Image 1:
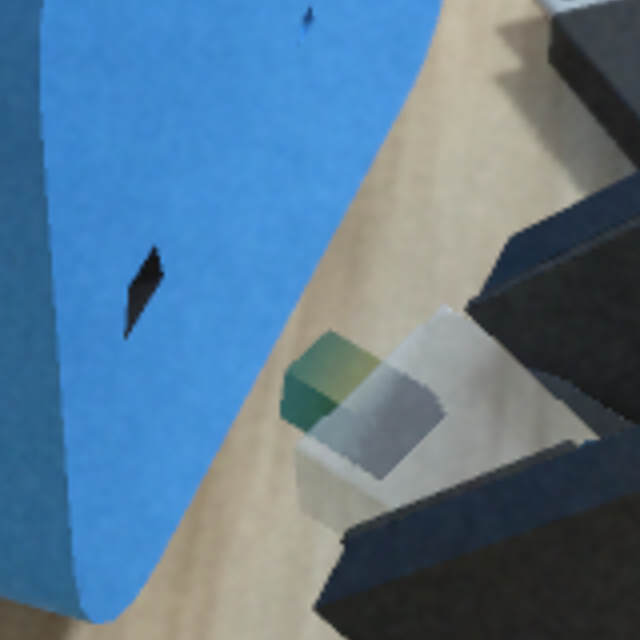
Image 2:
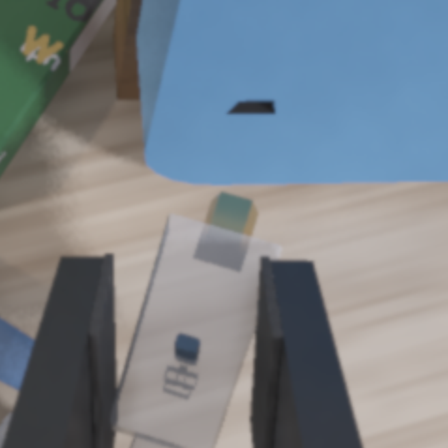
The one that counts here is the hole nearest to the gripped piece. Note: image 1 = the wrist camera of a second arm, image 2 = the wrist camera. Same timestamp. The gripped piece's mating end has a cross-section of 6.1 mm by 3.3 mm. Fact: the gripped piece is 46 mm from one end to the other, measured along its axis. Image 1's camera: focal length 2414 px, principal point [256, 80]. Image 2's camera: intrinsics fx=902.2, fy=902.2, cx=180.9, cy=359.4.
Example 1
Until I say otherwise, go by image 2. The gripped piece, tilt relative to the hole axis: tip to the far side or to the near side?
far side

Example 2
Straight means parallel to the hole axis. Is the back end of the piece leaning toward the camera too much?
Yes

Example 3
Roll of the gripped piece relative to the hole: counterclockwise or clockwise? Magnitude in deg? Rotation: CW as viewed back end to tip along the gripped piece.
counterclockwise, 8.0 degrees

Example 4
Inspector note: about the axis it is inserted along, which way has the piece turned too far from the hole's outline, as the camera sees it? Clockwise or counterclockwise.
counterclockwise

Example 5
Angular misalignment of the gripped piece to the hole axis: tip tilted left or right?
right

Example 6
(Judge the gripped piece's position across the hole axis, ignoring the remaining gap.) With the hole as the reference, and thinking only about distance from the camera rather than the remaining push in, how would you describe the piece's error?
Closer to the camera than the target

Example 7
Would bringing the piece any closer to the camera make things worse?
Yes
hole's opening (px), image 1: [143, 287]
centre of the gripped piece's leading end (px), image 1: [308, 367]
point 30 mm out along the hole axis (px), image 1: [614, 402]
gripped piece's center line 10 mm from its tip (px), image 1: [439, 447]
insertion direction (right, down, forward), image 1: [-0.94, -0.20, 0.28]
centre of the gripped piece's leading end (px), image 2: [236, 200]
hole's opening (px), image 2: [253, 107]
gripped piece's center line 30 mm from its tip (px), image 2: [161, 435]
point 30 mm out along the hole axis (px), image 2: [275, 343]
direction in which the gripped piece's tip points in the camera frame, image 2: [0.30, -0.93, 0.21]
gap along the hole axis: 12.0 mm
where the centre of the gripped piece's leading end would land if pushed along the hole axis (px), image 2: [228, 108]
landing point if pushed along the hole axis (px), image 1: [123, 320]

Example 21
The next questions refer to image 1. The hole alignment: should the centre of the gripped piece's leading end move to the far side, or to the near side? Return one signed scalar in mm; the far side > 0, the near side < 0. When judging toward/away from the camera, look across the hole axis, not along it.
+2.2

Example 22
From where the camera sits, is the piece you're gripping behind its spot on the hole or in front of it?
In front
